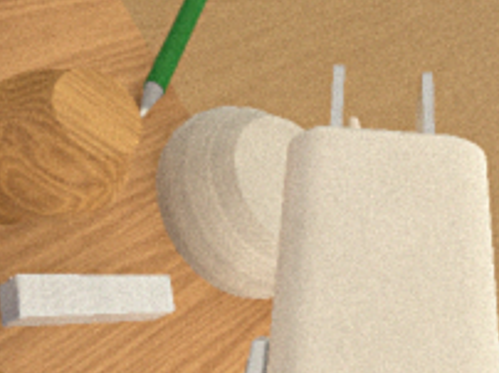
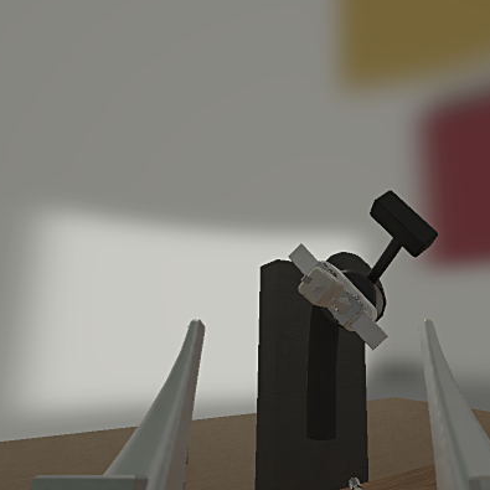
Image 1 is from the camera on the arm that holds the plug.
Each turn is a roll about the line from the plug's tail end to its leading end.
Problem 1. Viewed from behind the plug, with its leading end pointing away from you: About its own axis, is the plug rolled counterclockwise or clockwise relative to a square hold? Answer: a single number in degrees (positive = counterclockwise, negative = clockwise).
-7
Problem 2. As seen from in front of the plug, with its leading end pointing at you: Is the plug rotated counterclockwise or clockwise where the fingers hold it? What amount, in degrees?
Counterclockwise, 7 deg
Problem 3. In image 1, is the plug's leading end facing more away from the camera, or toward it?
Away
